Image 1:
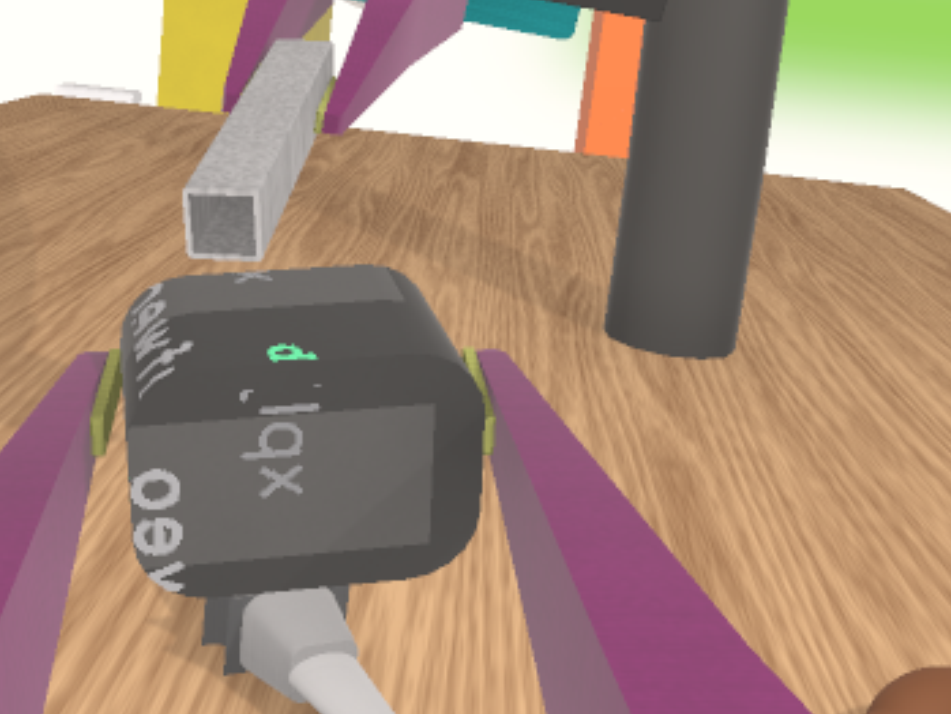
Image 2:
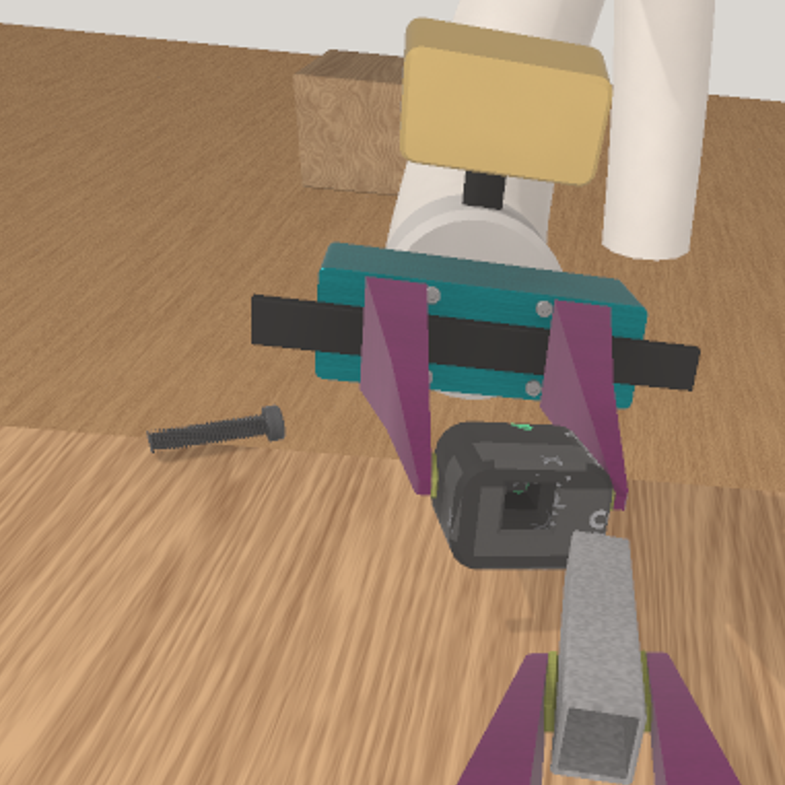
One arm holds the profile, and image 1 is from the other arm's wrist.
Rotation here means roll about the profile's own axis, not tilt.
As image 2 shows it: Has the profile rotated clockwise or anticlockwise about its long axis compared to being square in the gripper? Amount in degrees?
Clockwise, 10°

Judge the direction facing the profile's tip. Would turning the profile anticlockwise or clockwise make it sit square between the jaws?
Clockwise
